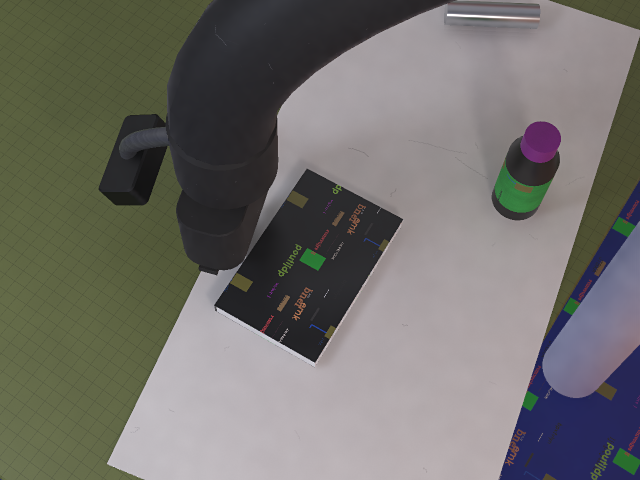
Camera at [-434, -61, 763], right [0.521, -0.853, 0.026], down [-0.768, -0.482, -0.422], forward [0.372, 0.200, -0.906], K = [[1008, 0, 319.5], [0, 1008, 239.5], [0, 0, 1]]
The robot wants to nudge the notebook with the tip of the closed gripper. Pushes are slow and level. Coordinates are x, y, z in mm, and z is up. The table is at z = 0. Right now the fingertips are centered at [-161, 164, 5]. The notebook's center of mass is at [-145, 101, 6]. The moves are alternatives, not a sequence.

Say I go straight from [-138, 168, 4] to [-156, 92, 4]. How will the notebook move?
It slides, and turns counterclockwise by about 20° (seen from above).

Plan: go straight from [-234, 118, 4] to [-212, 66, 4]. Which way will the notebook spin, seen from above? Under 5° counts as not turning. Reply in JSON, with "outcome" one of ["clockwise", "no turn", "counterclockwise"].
{"outcome": "counterclockwise"}

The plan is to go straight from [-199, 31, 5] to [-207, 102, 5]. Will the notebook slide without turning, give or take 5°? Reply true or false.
false

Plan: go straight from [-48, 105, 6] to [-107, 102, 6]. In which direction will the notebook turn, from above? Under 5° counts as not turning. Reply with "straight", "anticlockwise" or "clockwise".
straight

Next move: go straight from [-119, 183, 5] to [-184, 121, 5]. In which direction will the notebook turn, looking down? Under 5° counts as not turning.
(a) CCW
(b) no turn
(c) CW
a

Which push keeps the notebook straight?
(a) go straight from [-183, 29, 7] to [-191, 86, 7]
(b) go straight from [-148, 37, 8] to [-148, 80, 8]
(b)
